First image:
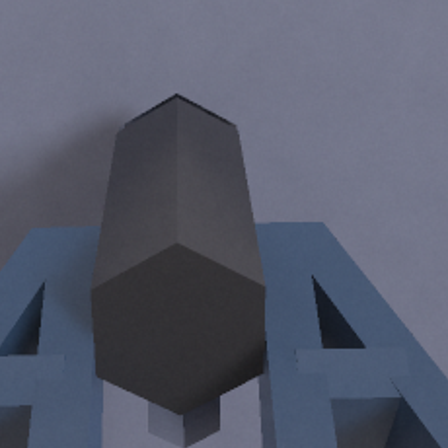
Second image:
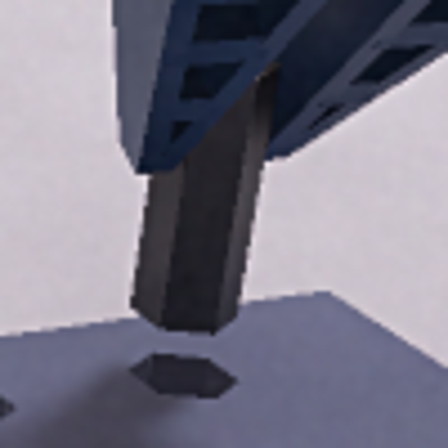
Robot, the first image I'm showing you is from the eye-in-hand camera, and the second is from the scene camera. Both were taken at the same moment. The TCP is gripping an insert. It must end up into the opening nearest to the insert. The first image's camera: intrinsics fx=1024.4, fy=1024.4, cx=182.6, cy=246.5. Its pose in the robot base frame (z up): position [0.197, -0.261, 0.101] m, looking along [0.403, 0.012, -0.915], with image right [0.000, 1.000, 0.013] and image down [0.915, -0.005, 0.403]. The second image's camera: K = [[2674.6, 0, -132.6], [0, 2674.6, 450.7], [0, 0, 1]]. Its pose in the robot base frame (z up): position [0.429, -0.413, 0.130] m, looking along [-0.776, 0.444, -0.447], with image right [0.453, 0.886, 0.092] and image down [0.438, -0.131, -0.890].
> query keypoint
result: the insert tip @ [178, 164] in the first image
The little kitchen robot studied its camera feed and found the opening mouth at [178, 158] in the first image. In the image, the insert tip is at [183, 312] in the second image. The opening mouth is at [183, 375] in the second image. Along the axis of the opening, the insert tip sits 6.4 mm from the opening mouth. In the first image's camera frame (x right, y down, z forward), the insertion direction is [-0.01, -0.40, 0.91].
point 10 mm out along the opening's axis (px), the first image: [179, 200]
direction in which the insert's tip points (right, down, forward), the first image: [-0.01, -0.42, 0.91]
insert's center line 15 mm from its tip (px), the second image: [205, 177]
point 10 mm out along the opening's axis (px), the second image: [197, 287]
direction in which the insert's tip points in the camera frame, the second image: [-0.09, 0.88, 0.46]
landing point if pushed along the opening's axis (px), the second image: [174, 368]
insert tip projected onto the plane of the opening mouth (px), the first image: [177, 140]
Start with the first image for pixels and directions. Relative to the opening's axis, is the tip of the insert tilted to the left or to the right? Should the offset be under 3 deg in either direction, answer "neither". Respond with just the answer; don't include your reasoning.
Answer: neither
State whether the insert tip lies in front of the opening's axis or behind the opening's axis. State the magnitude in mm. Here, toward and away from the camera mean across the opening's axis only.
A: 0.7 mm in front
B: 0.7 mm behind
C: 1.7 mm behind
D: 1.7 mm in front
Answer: D
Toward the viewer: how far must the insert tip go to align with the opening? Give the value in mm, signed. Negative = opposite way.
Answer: -1.7
